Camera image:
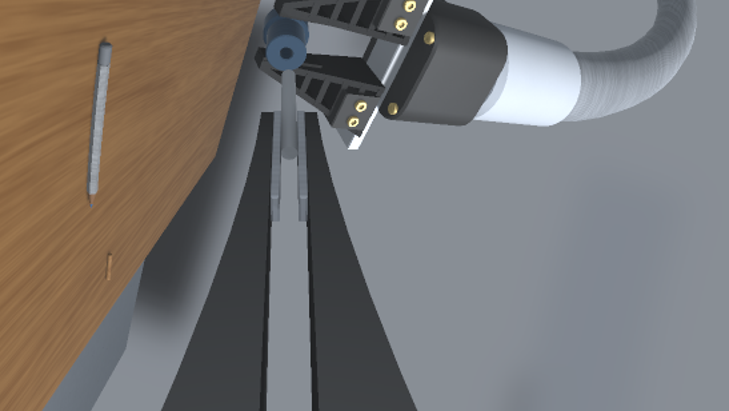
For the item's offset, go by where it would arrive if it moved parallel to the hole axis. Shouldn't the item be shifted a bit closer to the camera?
No
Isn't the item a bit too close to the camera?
Yes
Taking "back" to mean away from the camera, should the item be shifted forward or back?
back
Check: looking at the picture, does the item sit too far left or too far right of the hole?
Too far right
